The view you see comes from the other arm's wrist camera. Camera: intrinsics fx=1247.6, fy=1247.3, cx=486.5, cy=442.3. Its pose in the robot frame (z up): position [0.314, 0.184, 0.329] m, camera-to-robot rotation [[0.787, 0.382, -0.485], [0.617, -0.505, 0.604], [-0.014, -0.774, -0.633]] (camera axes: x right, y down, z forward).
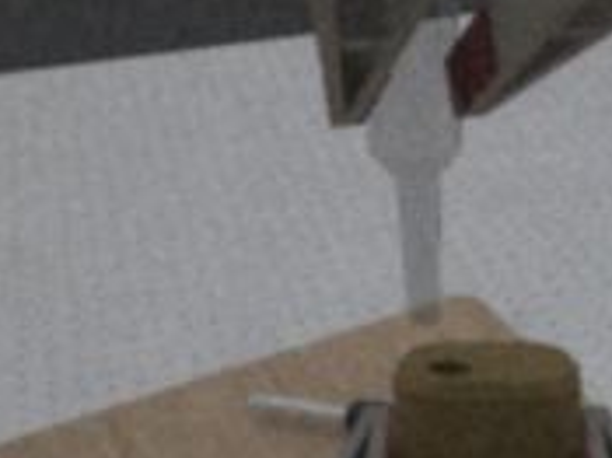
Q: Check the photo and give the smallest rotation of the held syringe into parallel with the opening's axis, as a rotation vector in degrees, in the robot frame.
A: [-1, 1, -1]

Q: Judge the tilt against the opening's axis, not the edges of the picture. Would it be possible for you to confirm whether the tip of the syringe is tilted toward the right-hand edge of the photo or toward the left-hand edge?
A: It is tilted toward the right-hand edge.

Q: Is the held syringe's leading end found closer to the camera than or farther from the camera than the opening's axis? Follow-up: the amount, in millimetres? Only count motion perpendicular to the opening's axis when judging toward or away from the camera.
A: 3.4 mm closer

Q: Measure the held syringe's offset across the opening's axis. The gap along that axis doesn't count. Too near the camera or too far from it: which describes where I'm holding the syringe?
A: Too near the camera.

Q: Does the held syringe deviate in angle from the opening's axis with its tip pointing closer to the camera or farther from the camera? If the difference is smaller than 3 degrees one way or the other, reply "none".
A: none

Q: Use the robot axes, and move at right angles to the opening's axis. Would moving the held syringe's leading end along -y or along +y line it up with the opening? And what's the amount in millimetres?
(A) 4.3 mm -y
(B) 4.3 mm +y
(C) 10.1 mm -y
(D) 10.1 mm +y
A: B

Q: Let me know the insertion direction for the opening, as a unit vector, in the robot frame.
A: [0.18, -0.25, -0.95]
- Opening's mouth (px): (449,368)
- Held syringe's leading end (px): (424,320)
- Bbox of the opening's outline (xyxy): [425, 360, 472, 375]
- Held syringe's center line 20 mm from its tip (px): (416,155)
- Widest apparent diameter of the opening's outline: 47 px
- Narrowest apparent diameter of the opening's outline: 15 px
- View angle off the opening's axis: 72 degrees
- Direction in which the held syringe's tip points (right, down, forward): [0.03, 0.93, 0.38]
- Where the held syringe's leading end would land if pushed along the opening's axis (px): (425,376)
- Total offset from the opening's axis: 4.5 mm
